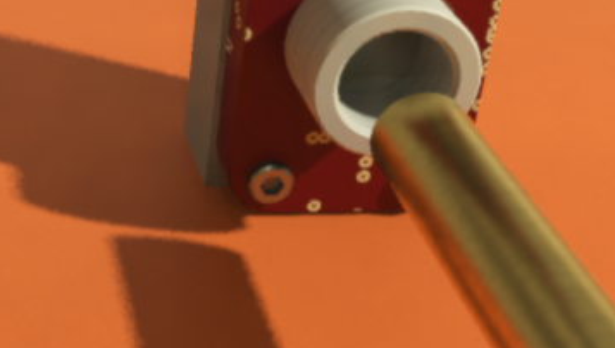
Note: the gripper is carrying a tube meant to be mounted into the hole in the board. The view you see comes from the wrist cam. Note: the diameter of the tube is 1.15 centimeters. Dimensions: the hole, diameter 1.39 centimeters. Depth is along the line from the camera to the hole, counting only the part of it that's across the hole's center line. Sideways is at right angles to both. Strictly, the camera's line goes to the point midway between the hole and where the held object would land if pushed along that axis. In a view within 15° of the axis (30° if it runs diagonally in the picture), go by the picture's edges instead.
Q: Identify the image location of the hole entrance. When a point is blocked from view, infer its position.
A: (397,85)
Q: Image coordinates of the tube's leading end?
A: (419,136)
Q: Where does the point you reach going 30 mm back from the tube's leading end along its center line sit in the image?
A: (532,297)
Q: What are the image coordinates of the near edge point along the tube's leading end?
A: (395,102)
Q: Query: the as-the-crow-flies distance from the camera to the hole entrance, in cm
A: 16.1 cm
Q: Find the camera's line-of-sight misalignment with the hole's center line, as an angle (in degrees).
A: 34.9 degrees
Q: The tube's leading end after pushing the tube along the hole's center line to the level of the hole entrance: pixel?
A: (400,109)
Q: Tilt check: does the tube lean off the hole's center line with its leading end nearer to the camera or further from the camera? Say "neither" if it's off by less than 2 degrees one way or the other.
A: neither
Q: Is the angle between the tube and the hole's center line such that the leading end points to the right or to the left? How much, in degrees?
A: 0.0 degrees
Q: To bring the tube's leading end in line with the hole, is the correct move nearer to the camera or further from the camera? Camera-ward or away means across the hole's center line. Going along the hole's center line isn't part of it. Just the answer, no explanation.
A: nearer
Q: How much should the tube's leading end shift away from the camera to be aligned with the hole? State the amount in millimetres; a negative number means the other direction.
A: -3.2
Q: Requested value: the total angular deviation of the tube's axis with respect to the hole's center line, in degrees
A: 0.1 degrees
